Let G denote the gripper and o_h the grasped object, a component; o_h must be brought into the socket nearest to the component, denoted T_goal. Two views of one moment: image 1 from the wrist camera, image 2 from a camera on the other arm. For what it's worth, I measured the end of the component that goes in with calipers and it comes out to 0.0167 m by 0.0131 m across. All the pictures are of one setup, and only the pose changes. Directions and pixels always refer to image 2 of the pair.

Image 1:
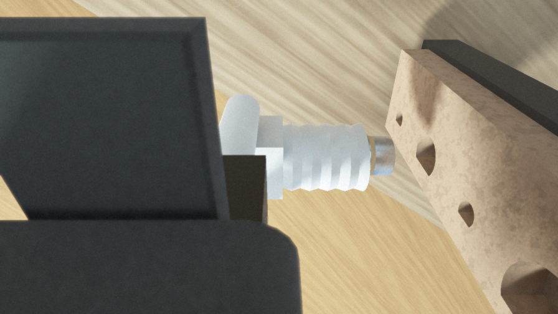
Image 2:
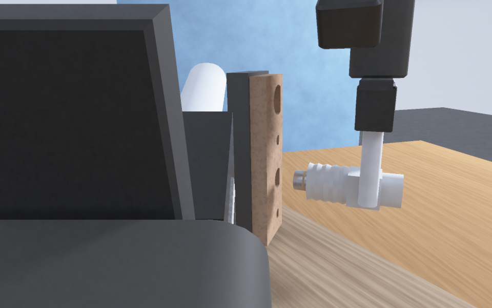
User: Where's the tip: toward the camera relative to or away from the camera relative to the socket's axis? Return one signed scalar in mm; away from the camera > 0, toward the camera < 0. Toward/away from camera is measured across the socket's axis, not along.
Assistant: 0
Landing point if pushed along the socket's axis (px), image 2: [277, 177]
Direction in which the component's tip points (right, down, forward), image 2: [-0.93, -0.08, 0.36]

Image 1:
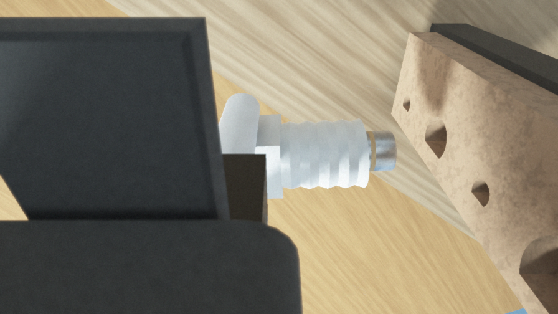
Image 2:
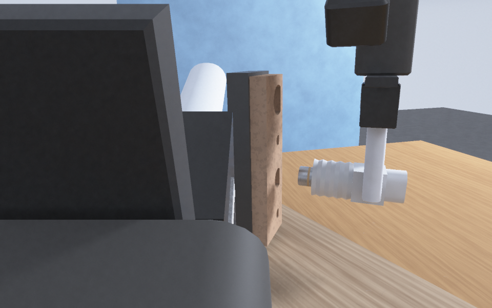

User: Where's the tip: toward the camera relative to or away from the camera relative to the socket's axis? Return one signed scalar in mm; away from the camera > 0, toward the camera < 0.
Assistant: 3
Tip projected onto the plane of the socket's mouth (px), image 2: [279, 173]
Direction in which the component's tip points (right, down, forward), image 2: [-0.95, -0.09, 0.29]

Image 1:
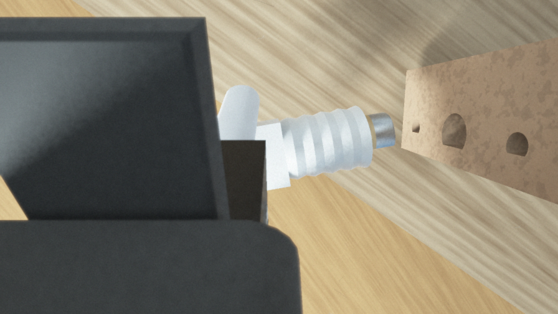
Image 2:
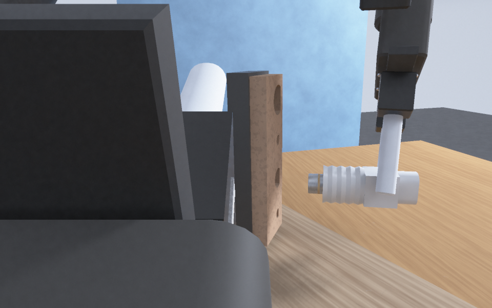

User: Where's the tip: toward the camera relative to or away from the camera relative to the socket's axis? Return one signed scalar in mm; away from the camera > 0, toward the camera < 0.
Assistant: 0
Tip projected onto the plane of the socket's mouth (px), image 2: [277, 179]
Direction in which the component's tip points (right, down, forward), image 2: [-0.98, -0.03, 0.21]
